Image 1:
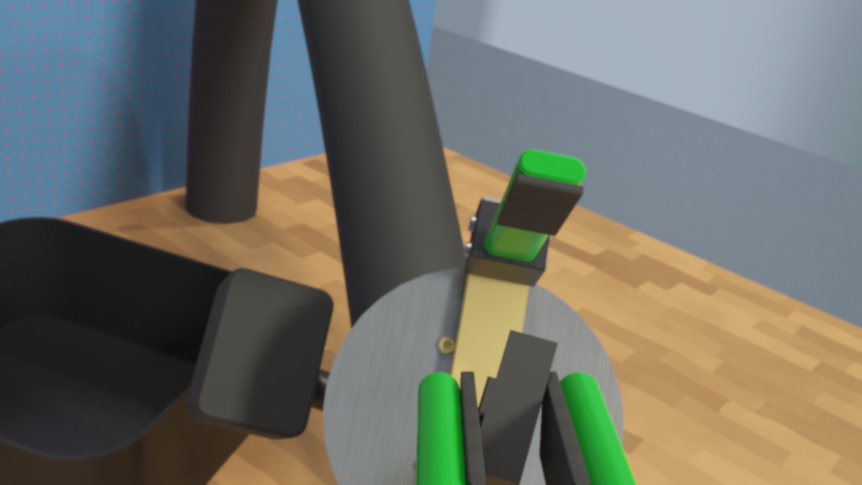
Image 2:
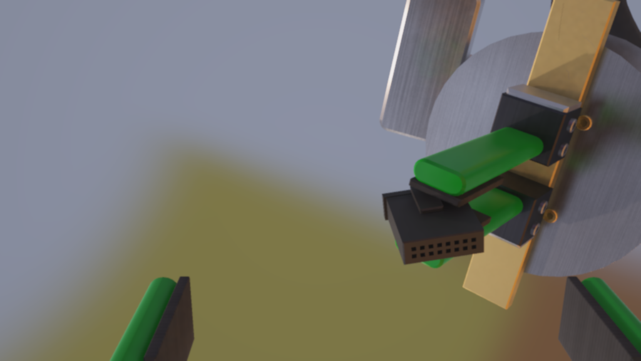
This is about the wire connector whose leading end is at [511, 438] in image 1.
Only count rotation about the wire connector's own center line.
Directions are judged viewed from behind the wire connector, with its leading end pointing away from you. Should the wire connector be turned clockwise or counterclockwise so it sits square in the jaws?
Counterclockwise
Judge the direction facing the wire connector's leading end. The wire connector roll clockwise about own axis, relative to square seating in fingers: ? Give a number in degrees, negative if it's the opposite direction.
-18
